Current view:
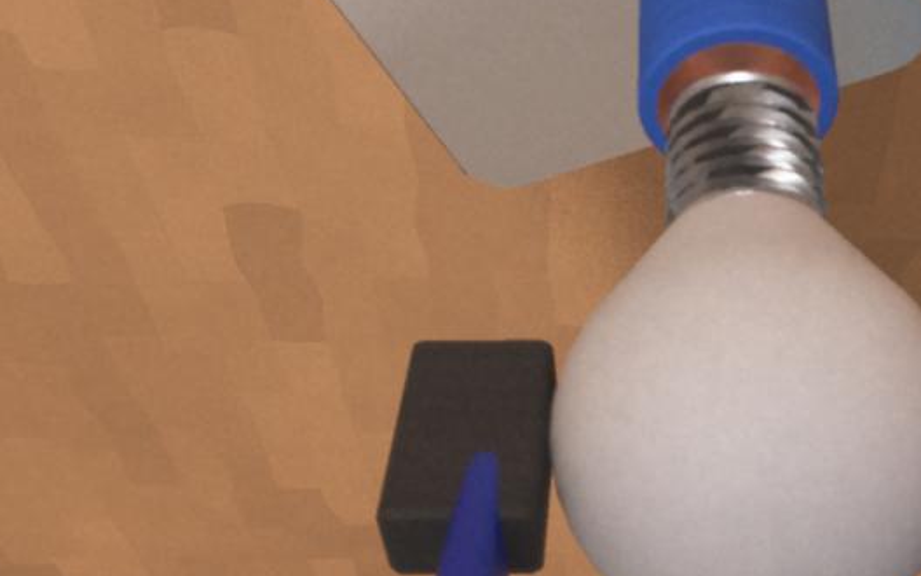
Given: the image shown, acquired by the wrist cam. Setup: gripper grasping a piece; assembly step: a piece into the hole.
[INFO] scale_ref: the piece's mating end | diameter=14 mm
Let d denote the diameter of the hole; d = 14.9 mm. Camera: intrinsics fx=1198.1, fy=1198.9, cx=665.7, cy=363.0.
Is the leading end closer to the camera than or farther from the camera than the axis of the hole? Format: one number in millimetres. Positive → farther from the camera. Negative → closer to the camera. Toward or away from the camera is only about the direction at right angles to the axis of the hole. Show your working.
Leading end at (741, 121), hole at (738, 107)
Gap along the axis ≈ 2.2 mm
Pushed straight in, it lands at (740, 105)
Its miss has a component of 2.3 px closer to the camera
Scale that way ≈ 8.34 px/mm
Offset = 2.3 / 8.34 = 0.3 mm
So: -0.3

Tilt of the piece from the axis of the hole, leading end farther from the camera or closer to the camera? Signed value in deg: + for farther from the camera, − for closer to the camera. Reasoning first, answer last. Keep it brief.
Leading end at (741, 121)
30 mm back along its center line: (754, 412)
If it were straight, that would be at (757, 395)
The difference has a component of 18.1 px farther from the camera
At about 7.37 px/mm, that's 18.1 / 7.37 = 2.5 mm
Its back end leans asin(2.5 / 30) = 5° that way, so its leading end points closer to the camera
So: -5

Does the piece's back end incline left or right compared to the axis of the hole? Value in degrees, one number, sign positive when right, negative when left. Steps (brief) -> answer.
Leading end at (741, 121)
30 mm back along its center line: (754, 412)
If it were straight, that would be at (757, 395)
The difference has a component of 3.8 px left
At about 13.14 px/mm, that's 3.8 / 13.14 = 0.3 mm
Its back end leans asin(0.3 / 30) = 1° that way, so its leading end points right
So: -1

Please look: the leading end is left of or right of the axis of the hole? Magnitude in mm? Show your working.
Leading end at (741, 121), hole at (738, 107)
Gap along the axis ≈ 2.2 mm
Pushed straight in, it lands at (740, 105)
Its miss has a component of 2.2 px right
Scale that way ≈ 10.97 px/mm
Offset = 2.2 / 10.97 = 0.2 mm
So: 0.2 mm right

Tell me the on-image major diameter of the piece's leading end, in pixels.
149

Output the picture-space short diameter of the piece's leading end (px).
102

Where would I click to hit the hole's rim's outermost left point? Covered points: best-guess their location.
(657, 113)

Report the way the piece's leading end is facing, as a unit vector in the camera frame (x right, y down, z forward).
[0.00, -0.85, 0.52]

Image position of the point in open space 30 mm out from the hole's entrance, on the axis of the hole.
(753, 374)

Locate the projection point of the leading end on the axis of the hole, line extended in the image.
(739, 124)
